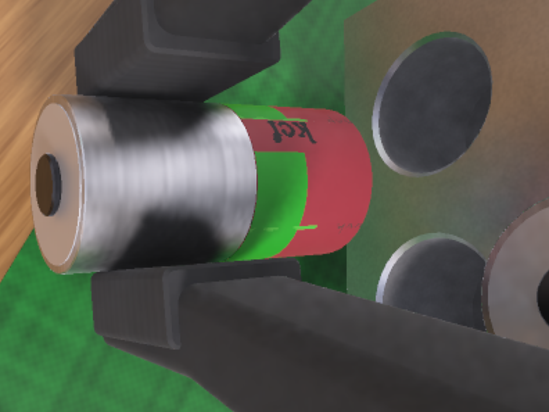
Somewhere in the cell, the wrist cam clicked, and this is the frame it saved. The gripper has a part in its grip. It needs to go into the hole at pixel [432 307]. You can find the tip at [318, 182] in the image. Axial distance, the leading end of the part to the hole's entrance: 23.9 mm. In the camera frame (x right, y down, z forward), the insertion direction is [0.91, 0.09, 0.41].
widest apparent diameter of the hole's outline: 143 px
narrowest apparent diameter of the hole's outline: 118 px
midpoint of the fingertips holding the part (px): [142, 187]
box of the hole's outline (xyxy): [379, 237, 497, 380]
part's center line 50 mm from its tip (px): [52, 185]
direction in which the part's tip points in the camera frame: [0.90, -0.04, 0.44]
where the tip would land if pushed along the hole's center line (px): [415, 197]
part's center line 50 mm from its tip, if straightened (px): [50, 140]
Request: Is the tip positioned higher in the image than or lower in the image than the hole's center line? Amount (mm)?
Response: higher, 21 mm
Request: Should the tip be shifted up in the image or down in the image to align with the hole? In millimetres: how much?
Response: down, 21 mm
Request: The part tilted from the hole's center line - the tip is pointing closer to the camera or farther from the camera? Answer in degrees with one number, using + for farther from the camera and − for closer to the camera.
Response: 2.4
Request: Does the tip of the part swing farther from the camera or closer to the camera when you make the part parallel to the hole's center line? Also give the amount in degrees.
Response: closer, 2.4°
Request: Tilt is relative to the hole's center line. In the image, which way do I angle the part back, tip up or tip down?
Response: Tip down
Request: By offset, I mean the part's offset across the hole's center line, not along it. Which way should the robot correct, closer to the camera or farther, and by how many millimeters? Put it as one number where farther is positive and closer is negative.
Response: -7 mm
